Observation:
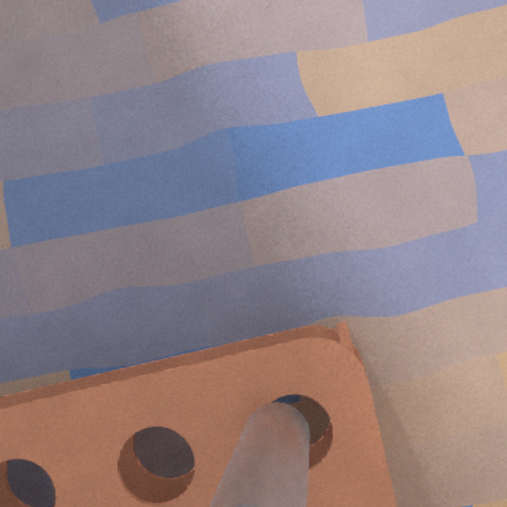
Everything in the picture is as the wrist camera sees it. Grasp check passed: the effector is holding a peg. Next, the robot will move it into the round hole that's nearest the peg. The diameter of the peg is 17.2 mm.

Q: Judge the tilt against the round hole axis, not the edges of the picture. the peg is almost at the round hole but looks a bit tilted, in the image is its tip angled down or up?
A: its tip is angled down.
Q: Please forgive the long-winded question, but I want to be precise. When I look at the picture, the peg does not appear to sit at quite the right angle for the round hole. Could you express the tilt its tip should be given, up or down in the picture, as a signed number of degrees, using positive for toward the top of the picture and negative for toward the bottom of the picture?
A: +5°
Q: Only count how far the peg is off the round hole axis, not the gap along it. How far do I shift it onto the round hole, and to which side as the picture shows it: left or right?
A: 4.6 mm to the right
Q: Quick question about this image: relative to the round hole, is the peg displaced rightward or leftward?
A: It's displaced leftward.
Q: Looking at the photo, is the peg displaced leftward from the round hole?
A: Yes
